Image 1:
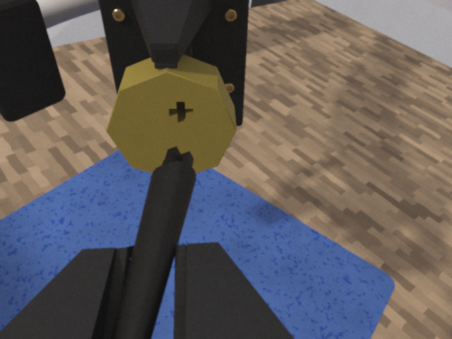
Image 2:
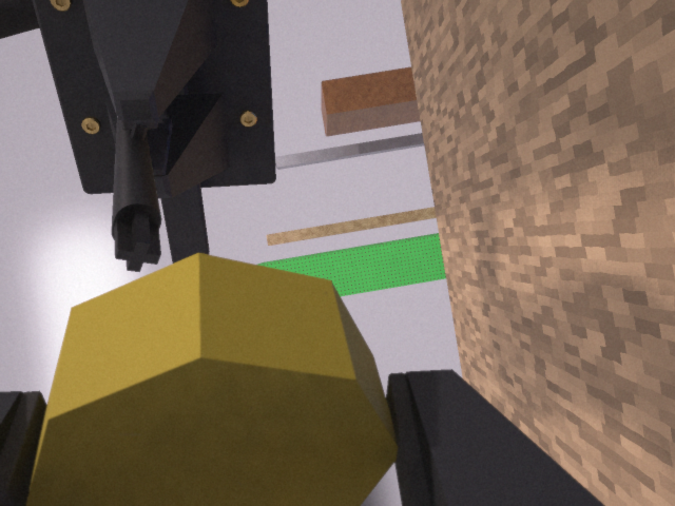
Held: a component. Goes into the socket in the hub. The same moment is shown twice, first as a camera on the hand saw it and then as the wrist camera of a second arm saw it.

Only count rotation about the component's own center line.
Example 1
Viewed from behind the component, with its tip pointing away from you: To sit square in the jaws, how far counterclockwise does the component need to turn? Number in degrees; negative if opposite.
-22.7

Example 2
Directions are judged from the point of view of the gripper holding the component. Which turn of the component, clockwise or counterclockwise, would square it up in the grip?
clockwise
